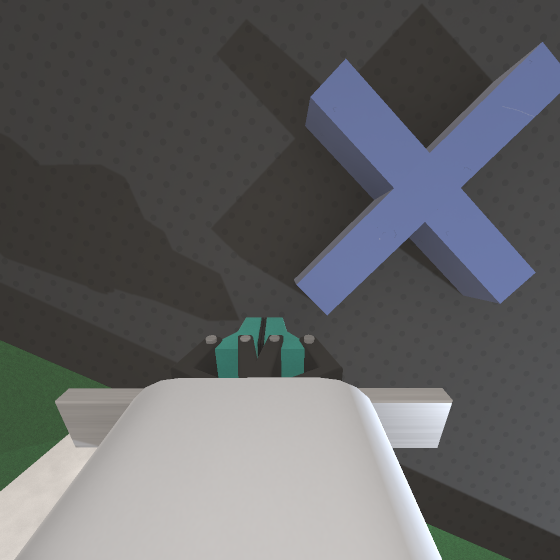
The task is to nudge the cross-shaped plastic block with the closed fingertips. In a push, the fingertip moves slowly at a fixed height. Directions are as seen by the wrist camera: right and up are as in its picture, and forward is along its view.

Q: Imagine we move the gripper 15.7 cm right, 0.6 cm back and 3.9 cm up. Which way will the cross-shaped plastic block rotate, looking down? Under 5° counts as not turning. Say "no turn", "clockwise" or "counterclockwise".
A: counterclockwise
